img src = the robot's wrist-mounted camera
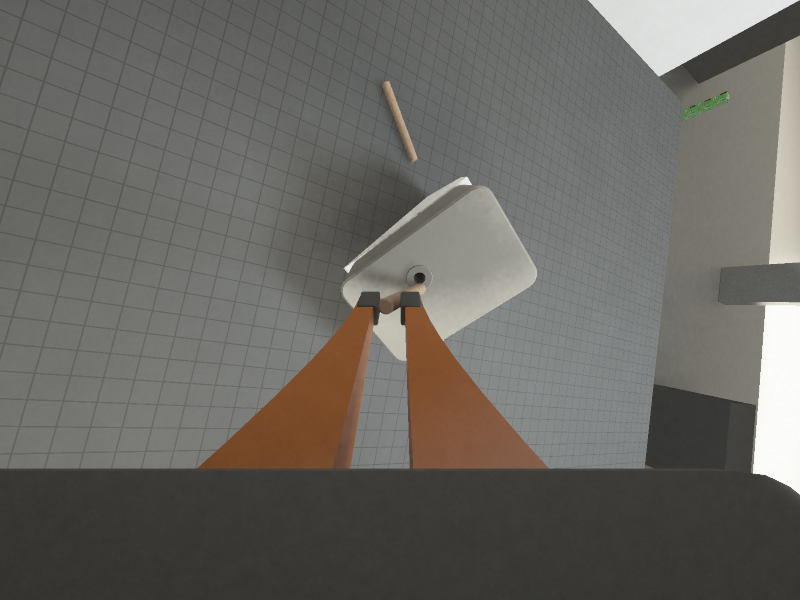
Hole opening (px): (419, 278)
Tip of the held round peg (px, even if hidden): (420, 288)
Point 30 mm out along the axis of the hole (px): (423, 295)
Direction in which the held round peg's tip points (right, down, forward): [0.29, -0.15, 0.95]
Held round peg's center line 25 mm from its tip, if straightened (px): (423, 304)
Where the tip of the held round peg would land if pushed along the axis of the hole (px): (420, 287)
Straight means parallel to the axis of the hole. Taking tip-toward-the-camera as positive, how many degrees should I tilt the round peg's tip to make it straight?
16.1 degrees
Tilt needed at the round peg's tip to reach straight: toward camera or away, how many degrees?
Toward, 16.1°
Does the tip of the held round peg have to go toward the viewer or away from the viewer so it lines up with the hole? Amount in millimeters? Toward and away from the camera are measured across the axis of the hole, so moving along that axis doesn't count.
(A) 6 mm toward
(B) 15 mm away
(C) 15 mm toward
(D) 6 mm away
A
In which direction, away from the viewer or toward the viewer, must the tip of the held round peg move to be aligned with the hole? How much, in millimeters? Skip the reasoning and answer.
6 mm toward
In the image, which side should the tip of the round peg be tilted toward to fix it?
Left
